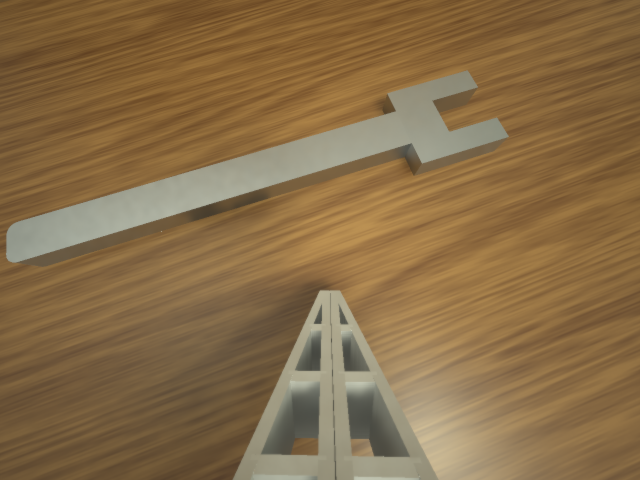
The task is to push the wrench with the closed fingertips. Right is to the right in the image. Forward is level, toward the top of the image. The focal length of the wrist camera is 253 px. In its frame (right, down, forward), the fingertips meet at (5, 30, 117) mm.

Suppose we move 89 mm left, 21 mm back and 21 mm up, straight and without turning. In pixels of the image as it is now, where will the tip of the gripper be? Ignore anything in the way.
(90, 363)

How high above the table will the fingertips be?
28 mm

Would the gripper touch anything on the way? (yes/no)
no

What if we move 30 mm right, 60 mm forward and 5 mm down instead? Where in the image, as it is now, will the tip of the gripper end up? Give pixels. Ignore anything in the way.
(383, 190)

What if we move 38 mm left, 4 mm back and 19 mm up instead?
(234, 312)
